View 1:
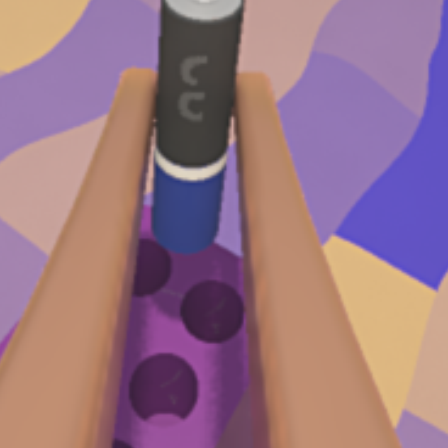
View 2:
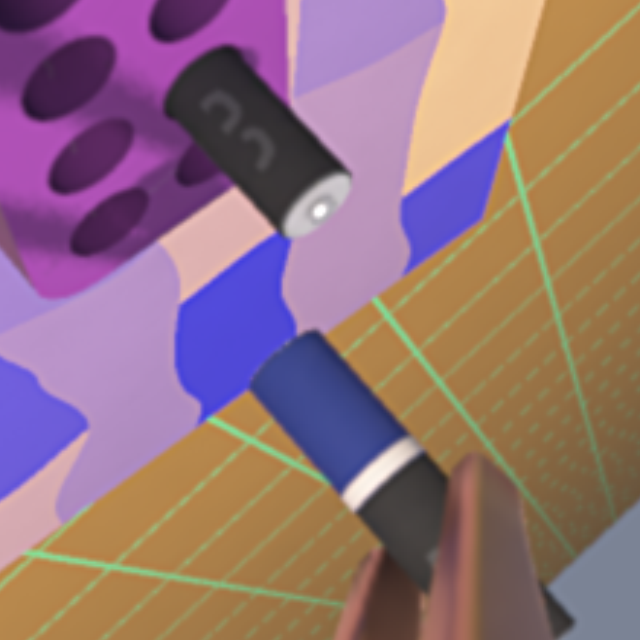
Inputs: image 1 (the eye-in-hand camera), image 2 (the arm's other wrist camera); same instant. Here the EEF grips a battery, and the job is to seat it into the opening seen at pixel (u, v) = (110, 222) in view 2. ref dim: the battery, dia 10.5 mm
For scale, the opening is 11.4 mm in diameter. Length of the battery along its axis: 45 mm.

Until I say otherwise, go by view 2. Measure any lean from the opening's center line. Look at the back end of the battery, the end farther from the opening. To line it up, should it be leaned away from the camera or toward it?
Toward it

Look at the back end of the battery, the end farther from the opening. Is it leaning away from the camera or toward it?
Away
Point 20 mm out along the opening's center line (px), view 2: (214, 341)
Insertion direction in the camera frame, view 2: [-0.67, -0.71, 0.23]
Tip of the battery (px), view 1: (184, 225)

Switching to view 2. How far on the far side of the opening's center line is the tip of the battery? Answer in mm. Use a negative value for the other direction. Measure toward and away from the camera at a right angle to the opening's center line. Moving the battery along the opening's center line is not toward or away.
-2.9
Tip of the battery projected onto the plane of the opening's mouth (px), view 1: (182, 317)
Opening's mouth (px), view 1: (212, 310)
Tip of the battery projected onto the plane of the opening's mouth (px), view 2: (132, 188)
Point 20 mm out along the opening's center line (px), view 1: (217, 247)
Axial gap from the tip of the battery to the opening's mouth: 27.9 mm
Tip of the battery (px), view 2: (282, 358)
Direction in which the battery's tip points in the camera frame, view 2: [-0.66, -0.73, 0.15]
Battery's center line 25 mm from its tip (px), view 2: (427, 524)

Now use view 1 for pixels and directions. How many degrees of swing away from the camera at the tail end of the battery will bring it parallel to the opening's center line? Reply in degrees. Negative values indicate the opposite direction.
-5

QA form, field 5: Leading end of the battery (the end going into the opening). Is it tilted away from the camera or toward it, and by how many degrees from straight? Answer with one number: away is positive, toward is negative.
-5°
